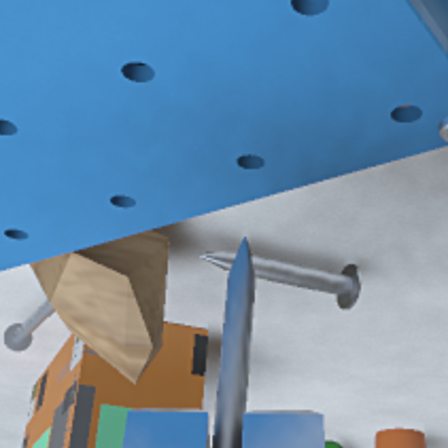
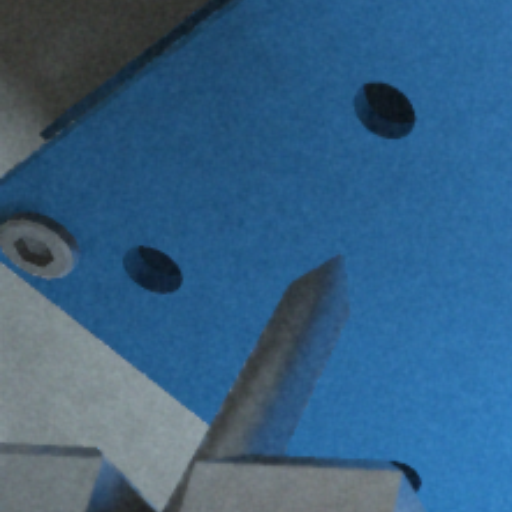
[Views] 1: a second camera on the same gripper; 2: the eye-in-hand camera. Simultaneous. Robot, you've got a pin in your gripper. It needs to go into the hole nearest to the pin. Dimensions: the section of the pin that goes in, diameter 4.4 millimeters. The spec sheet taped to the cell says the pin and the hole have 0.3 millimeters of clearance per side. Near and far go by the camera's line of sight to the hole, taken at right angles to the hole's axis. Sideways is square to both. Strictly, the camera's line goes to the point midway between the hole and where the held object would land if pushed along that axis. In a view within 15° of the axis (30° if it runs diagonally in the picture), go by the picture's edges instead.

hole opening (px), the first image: (250, 162)
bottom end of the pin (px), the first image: (245, 237)
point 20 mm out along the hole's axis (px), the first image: (244, 267)
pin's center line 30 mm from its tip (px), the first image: (229, 427)
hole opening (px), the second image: (384, 111)
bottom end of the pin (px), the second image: (341, 258)
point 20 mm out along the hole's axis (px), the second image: (313, 225)
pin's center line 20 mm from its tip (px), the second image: (262, 411)
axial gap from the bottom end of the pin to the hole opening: 16.9 mm
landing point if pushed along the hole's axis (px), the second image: (396, 160)
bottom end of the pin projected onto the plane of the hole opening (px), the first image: (250, 148)
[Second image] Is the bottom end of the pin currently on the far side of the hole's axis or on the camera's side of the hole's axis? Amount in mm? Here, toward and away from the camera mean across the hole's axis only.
far side, 3.5 mm
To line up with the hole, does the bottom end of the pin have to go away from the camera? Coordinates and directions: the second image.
no
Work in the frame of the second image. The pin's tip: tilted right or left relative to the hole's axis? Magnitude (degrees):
left, 1 degree
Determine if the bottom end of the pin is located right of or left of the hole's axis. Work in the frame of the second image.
right
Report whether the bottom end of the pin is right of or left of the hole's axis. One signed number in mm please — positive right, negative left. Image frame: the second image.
2.6
